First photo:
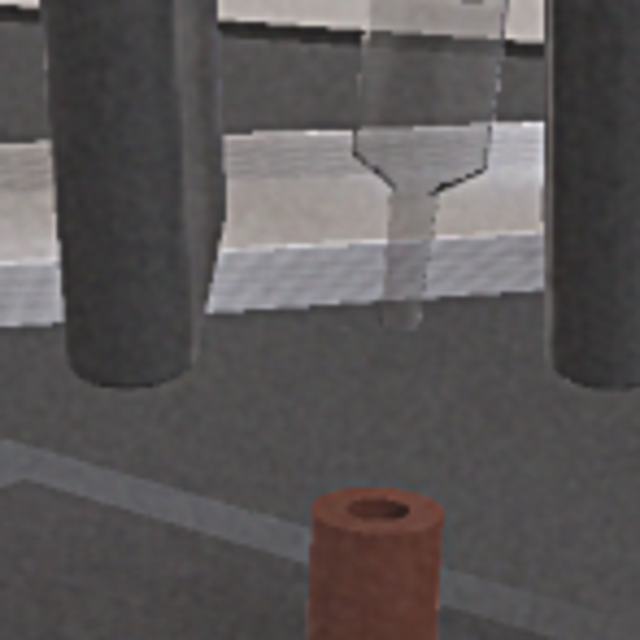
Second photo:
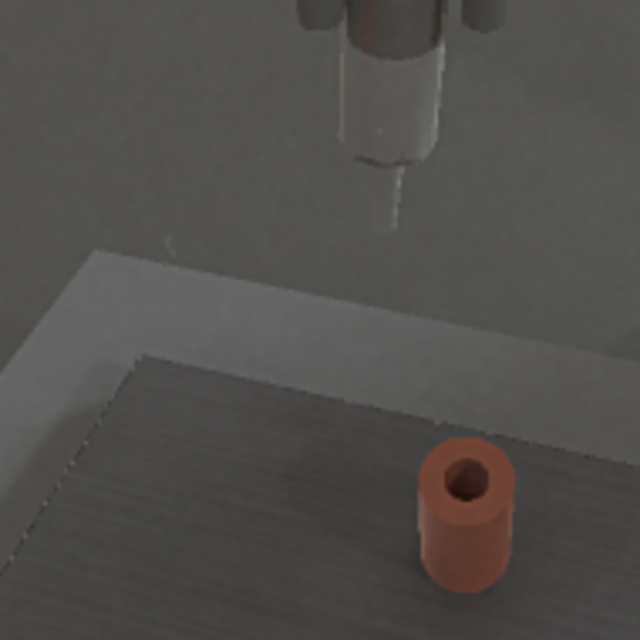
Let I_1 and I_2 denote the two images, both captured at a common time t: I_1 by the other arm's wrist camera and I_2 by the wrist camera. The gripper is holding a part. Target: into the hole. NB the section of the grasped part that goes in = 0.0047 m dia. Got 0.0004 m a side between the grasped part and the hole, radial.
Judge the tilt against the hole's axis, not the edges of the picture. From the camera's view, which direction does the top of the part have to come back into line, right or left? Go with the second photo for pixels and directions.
Left
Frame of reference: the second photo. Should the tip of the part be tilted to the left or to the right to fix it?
The tip should be tilted to the right.
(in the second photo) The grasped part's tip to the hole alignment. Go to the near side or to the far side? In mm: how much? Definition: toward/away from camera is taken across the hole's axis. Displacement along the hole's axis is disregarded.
38.3 mm to the near side
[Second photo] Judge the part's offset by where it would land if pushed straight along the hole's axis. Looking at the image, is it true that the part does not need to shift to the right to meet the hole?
No
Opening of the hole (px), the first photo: [377, 509]
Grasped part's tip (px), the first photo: [398, 324]
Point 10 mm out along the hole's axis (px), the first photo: [382, 400]
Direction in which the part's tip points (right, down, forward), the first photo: [-0.14, 0.93, 0.34]
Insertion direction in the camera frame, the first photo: [-0.07, 0.95, 0.32]
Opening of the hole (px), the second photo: [466, 479]
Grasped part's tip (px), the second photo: [382, 224]
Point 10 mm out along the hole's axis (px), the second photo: [468, 429]
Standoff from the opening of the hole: 4.8 mm
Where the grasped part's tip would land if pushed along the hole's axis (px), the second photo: [383, 247]
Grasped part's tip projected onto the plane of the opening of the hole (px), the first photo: [396, 370]
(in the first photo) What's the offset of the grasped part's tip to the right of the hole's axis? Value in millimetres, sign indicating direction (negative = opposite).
1.1
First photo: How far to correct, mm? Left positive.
1.1 mm
